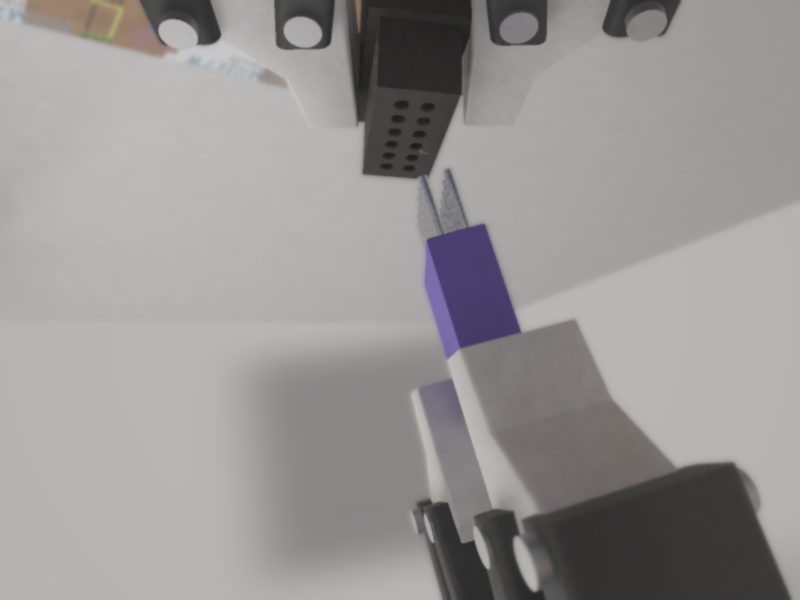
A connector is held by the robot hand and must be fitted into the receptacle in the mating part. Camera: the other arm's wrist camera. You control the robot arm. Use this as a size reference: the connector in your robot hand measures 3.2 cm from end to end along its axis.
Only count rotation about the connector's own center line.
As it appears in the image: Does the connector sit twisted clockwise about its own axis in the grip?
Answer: No

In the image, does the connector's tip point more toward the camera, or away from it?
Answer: Away
